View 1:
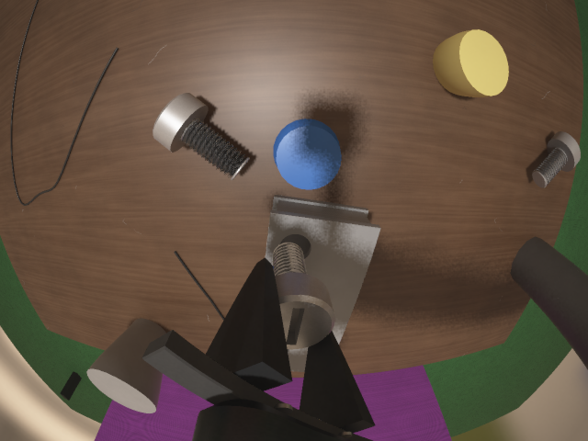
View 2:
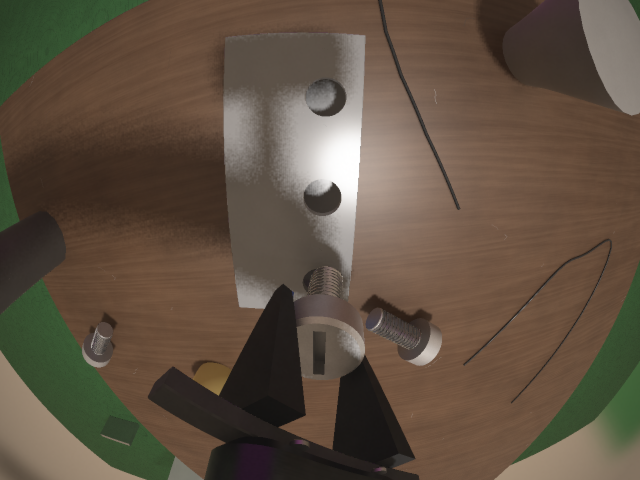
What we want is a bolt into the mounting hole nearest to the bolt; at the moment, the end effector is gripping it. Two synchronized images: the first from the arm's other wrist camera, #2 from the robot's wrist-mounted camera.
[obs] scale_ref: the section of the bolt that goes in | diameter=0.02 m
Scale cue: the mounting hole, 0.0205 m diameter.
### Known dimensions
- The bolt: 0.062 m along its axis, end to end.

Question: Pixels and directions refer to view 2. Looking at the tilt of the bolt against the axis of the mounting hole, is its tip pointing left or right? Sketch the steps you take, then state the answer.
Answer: Tip at (326, 280)
50 mm back along its center line: (321, 336)
If it were straight, that would be at (329, 338)
The difference has a component of 7.9 px left
At about 2.24 px/mm, that's 7.9 / 2.24 = 3.5 mm
Its tail end leans asin(3.5 / 50) = 4° that way, so its tip points right
Answer: Right

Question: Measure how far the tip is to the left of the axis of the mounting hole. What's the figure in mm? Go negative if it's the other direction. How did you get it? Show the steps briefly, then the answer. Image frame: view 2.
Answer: Tip at (326, 280), mounting hole at (319, 283)
Gap along the axis ≈ 2.5 mm
Pushed straight in, it lands at (326, 277)
Its miss has a component of 7.3 px right
Scale that way ≈ 1.65 px/mm
Offset = 7.3 / 1.65 = 4.4 mm
Answer: -4.4

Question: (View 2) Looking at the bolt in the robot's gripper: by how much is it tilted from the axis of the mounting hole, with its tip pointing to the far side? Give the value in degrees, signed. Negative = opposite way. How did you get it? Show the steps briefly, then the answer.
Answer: Tip at (326, 280)
50 mm back along its center line: (321, 336)
If it were straight, that would be at (329, 338)
The difference has a component of 2.1 px to the near side
At about 1.59 px/mm, that's 2.1 / 1.59 = 1.3 mm
Its tail end leans asin(1.3 / 50) = 1° that way, so its tip points to the far side
Answer: 1

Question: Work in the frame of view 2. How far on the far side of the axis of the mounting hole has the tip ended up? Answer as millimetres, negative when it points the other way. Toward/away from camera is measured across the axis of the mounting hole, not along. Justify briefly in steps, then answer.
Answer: View 2: tip at (326, 280), mounting hole at (319, 283)
View 1: tip at (287, 254), mounting hole at (295, 248)
Let g be the gap along the axis, d the offset away from view 2's camera, and s the offset to the right in view 2
s ≈ 4.4 mm
In view 2 it looks -1.8 mm out along the axis: 0.54 g + 0.84 d - 0.02 s = -1.8
In view 1 it looks 3.9 mm out along the axis: 0.5 g - 0.86 d - 0.09 s = 3.9
Solving: g = 2.4 mm, d = -3.6 mm
Answer: -3.6

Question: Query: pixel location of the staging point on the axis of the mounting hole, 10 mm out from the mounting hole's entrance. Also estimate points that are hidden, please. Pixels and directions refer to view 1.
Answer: (295, 256)

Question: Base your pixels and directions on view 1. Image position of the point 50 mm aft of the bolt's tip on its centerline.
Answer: (292, 309)

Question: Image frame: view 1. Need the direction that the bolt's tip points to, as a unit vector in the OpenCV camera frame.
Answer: [-0.07, -0.43, 0.90]

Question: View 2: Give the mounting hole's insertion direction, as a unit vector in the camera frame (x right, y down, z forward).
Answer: [0.00, -0.40, 0.92]

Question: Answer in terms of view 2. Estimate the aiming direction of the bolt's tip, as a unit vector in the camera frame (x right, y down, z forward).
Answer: [0.07, -0.38, 0.92]

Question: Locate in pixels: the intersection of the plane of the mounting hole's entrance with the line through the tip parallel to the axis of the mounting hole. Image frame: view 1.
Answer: (288, 252)

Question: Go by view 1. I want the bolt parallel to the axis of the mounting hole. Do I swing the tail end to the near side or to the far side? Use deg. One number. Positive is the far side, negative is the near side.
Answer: -2

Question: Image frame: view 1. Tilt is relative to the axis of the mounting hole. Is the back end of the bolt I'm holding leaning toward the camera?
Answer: No.
